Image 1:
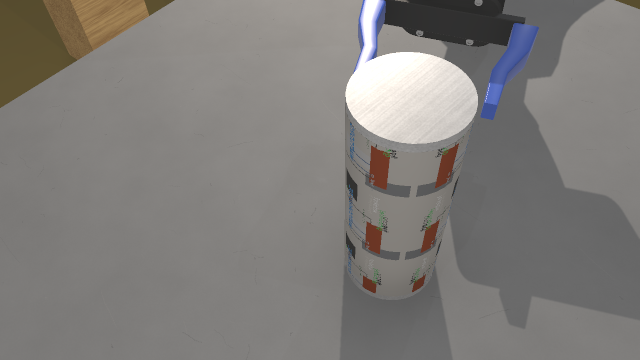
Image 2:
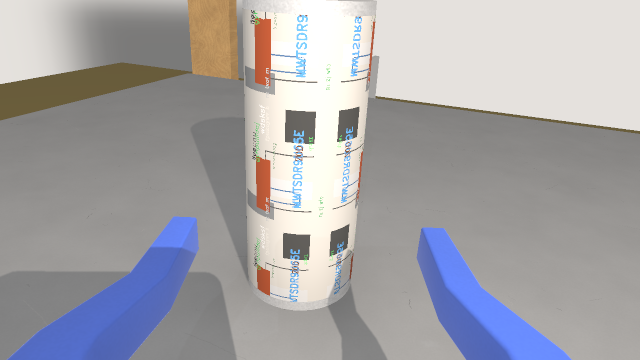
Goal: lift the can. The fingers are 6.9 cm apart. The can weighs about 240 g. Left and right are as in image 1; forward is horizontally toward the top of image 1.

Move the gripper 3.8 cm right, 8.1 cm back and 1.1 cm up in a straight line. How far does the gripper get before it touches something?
About 6.4 cm
